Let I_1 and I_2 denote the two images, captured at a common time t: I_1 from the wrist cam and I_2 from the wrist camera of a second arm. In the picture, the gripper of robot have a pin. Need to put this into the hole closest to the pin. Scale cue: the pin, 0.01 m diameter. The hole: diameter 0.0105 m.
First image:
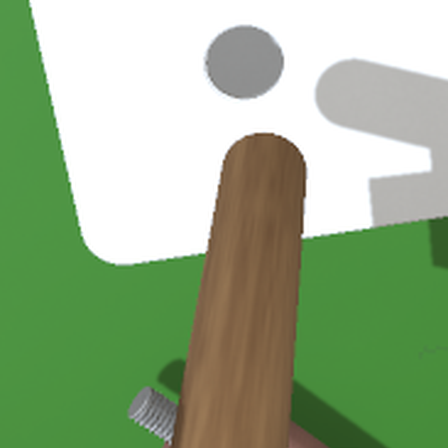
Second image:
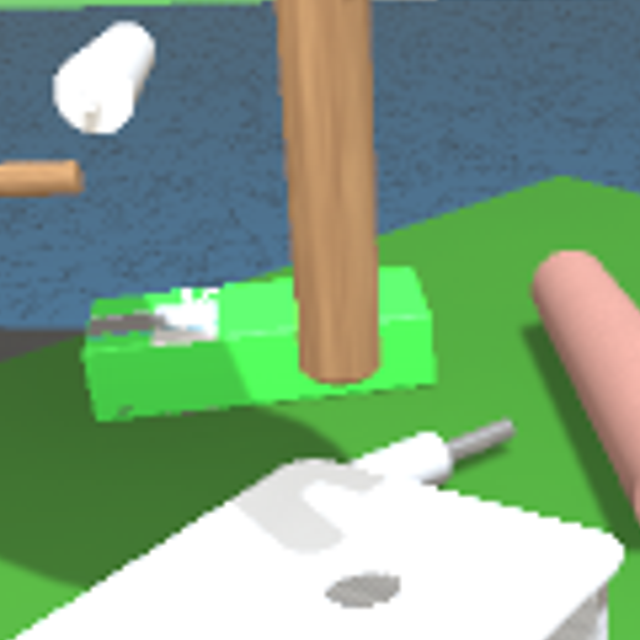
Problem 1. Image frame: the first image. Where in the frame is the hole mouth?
(245,64)

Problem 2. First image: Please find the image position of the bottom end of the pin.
(264,168)

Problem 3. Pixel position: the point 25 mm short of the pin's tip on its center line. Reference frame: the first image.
(251,270)

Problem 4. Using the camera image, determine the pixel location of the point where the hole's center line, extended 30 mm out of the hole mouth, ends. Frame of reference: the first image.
(248,156)

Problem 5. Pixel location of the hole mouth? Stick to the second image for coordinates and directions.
(362,584)

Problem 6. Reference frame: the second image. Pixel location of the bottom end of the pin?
(340,370)

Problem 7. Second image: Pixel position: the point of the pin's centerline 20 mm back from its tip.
(332,212)

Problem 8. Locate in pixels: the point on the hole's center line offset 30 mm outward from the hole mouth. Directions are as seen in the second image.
(339,374)

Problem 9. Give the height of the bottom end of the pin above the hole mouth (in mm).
29

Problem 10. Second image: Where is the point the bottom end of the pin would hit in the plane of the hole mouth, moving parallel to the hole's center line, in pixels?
(362,574)

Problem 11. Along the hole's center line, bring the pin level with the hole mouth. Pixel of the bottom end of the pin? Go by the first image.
(259,76)

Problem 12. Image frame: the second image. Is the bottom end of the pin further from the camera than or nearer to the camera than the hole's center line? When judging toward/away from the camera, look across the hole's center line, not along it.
further

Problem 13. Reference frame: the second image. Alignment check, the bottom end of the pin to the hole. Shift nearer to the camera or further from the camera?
nearer

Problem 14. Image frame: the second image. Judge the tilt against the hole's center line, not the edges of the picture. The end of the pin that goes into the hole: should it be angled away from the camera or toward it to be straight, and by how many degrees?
Toward the camera, 3°

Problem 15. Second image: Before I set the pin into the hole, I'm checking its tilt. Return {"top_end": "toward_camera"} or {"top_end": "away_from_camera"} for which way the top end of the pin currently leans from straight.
{"top_end": "toward_camera"}

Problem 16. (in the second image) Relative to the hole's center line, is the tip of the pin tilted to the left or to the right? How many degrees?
3 degrees left
